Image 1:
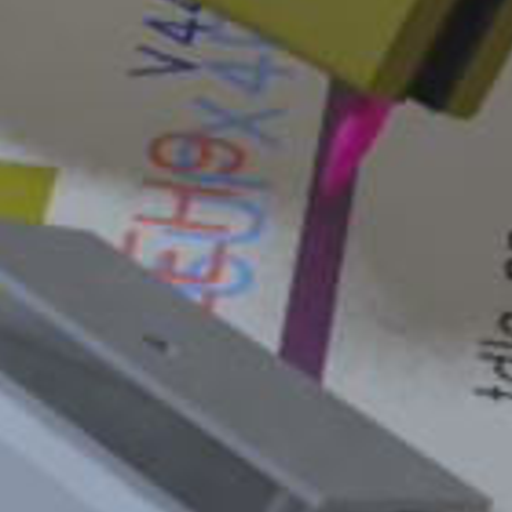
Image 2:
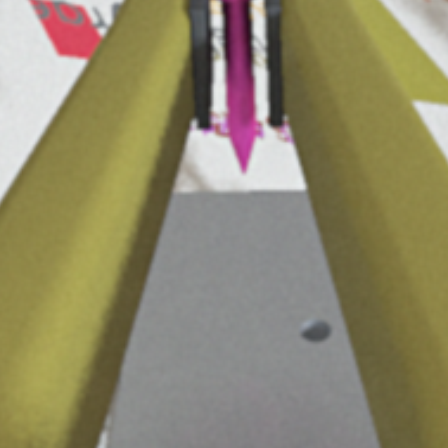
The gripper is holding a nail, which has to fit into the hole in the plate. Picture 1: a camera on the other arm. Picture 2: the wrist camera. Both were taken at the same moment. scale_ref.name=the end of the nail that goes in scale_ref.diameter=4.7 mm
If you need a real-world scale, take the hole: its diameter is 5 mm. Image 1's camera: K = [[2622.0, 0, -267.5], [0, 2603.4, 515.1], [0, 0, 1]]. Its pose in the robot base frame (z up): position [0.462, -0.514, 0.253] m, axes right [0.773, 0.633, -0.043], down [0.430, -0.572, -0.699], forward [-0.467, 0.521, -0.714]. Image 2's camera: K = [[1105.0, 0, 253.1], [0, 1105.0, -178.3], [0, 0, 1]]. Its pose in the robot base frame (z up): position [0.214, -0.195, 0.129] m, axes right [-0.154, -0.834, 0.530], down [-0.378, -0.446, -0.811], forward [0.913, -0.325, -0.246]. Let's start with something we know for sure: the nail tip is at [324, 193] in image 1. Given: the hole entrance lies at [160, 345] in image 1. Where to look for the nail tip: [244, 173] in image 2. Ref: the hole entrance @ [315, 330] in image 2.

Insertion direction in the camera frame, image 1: [-0.40, 0.84, 0.36]
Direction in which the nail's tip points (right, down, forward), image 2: [0.04, 0.96, 0.28]
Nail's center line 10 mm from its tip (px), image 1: [362, 122]
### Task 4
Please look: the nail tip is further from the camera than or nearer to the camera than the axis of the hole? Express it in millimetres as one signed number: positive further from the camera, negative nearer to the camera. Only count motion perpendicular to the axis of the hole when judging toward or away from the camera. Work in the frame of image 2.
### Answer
4.7
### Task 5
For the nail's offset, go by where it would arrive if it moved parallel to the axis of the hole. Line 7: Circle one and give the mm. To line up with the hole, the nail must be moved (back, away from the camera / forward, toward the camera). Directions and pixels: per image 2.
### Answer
Forward, toward the camera, 4.7 mm
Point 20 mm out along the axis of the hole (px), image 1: [234, 206]
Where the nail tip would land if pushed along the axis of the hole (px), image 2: [250, 311]
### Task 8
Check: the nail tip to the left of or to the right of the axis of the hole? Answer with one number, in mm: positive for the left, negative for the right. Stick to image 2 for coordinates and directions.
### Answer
10.1
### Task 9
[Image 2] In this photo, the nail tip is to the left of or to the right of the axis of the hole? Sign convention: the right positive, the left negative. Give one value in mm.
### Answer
-10.1
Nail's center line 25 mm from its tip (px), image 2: [237, 25]
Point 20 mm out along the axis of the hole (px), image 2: [312, 219]
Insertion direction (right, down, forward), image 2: [0.04, 0.96, 0.28]
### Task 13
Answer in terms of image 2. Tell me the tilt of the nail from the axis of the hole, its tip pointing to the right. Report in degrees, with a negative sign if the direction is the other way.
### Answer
0
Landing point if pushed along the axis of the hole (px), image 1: [229, 366]
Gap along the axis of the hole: 25.3 mm
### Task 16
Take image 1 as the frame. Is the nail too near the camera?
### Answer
No
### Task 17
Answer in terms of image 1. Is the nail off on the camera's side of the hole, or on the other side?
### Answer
the other side
